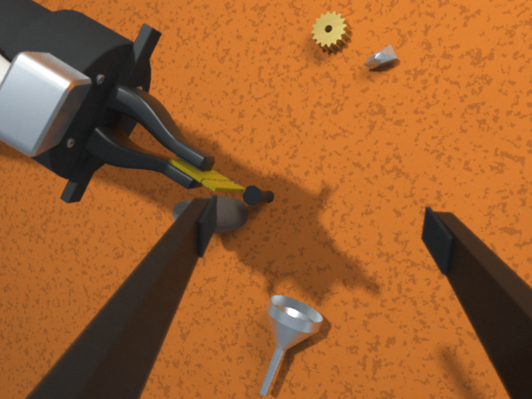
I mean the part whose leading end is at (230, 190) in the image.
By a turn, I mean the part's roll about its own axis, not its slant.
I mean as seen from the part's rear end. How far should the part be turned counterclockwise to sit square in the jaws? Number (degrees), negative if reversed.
6

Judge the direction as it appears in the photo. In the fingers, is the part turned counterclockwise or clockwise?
counterclockwise

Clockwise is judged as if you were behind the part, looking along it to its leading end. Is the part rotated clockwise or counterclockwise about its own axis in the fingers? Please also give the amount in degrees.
clockwise, 6°
